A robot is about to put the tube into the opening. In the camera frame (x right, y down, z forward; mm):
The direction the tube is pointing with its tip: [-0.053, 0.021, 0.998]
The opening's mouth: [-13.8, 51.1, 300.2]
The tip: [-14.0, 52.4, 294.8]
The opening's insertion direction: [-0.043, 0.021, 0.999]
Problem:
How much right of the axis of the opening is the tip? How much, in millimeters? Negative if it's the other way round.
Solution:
0
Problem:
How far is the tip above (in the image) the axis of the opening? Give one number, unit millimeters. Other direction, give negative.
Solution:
-1
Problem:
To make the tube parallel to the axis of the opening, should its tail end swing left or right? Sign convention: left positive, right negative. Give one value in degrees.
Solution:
0.6
